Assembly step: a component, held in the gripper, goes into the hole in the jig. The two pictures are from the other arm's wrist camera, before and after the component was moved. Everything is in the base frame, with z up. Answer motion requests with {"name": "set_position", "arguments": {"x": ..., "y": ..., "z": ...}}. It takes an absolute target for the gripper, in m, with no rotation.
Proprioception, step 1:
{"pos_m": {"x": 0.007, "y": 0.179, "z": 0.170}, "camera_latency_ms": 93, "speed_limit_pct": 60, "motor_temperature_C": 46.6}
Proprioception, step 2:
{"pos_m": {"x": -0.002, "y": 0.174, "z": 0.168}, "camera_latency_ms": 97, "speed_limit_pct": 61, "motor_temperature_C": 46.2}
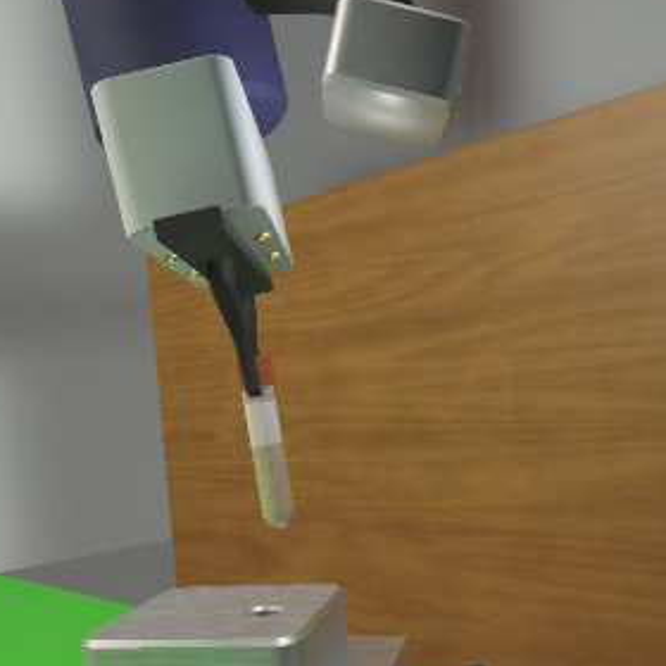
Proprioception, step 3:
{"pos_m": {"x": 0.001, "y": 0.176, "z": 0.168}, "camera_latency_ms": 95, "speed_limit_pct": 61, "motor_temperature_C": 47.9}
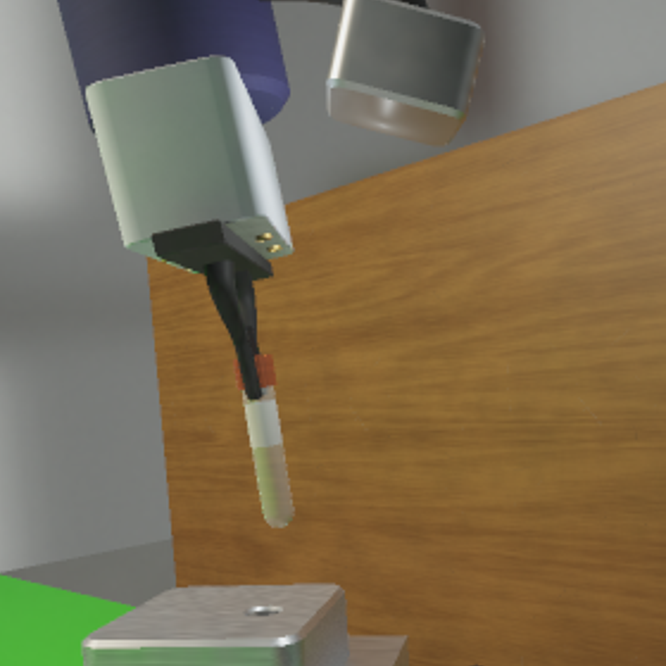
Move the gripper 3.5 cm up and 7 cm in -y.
{"name": "set_position", "arguments": {"x": 0.001, "y": 0.106, "z": 0.203}}
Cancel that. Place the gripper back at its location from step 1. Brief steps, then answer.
Now at {"x": 0.001, "y": 0.176, "z": 0.168}
Move by {"x": 0.006, "y": 0.003, "z": 0.002}
x: 0.001 + 0.006 = 0.007
y: 0.176 + 0.003 = 0.179
z: 0.168 + 0.002 = 0.170
Final answer: {"name": "set_position", "arguments": {"x": 0.007, "y": 0.179, "z": 0.170}}
